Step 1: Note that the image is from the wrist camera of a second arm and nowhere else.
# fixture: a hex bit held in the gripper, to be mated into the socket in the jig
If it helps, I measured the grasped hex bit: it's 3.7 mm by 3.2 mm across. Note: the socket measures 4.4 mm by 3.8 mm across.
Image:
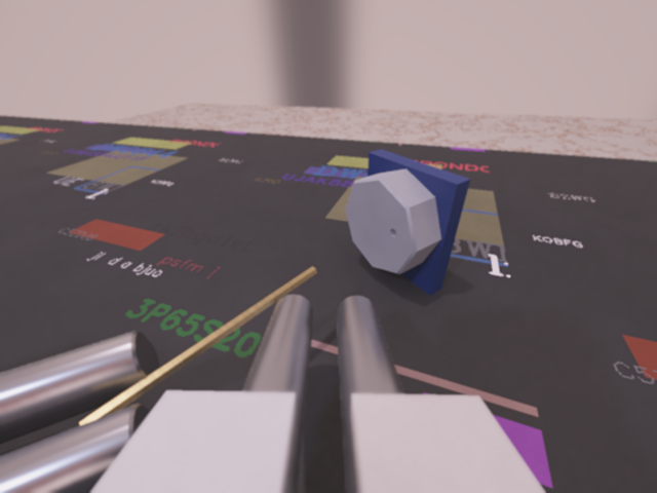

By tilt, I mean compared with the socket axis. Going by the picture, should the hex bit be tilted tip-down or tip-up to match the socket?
tip-down
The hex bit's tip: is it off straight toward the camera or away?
Away, by 10.3°.
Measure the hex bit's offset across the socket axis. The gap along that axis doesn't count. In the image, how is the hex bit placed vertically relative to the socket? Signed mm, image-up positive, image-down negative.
-1 mm
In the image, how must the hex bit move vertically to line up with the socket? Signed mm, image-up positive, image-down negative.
+1 mm
